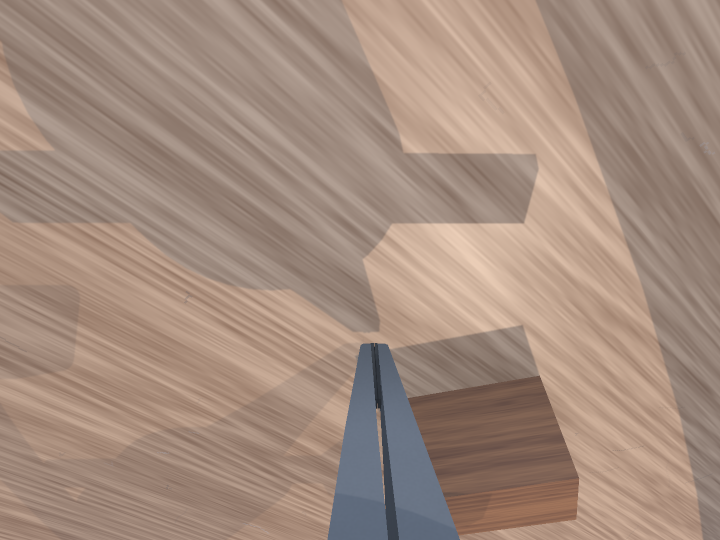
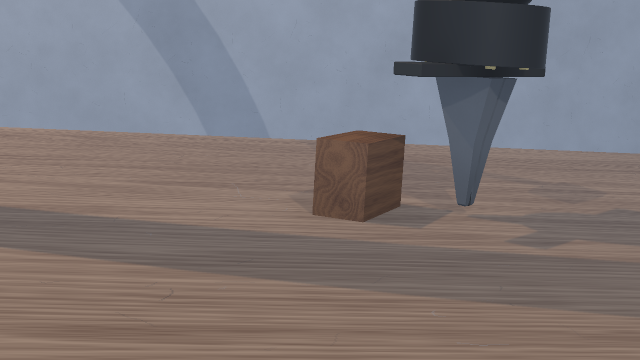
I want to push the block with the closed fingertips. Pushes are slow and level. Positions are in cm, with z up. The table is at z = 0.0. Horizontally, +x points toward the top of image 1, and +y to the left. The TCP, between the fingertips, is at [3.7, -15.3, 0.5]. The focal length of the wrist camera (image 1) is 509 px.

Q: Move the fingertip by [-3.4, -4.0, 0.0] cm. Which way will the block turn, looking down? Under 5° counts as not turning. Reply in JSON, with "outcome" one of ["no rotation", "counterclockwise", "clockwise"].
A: {"outcome": "clockwise"}

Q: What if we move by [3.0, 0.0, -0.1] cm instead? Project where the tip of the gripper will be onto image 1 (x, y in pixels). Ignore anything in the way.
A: [375, 269]
